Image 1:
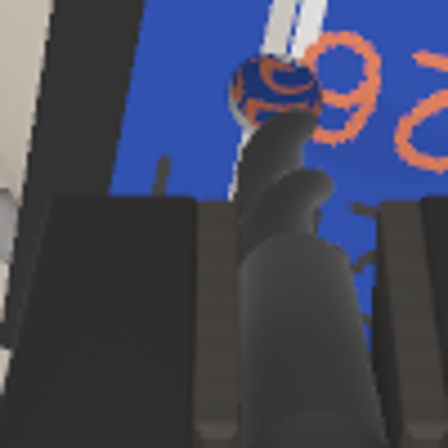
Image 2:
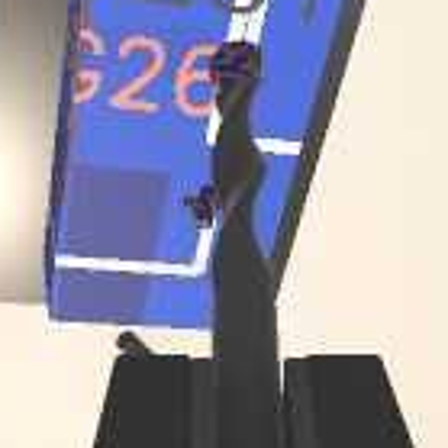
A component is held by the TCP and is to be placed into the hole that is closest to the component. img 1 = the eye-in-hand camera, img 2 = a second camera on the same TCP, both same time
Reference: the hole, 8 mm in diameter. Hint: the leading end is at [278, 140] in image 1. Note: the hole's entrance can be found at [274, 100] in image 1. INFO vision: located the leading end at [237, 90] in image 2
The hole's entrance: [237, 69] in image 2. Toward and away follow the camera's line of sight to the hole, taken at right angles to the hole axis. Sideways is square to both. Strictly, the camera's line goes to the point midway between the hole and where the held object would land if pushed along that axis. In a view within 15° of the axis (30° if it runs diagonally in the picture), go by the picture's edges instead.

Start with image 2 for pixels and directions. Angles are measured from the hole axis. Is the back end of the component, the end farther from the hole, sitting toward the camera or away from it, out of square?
Away from it

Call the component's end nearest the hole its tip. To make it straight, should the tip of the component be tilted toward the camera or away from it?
The tip should be tilted 7° away from the camera.

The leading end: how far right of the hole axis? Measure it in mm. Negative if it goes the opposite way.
-1

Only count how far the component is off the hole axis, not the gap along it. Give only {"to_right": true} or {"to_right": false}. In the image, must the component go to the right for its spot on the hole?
{"to_right": true}

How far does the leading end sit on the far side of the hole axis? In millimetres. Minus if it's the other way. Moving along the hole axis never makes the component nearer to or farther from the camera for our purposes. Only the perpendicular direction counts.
-1

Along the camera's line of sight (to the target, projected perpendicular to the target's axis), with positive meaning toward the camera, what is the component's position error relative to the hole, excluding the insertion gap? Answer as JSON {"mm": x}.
{"mm": 1}

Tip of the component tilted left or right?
Right
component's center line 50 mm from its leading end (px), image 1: [302, 353]
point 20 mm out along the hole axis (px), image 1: [237, 208]
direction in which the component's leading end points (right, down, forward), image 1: [0.00, -0.35, 0.94]
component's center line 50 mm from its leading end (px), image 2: [246, 394]
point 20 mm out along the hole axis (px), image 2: [267, 139]
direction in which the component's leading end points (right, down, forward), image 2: [0.00, -0.83, 0.55]
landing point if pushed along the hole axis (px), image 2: [228, 67]
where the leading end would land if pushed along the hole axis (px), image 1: [290, 104]
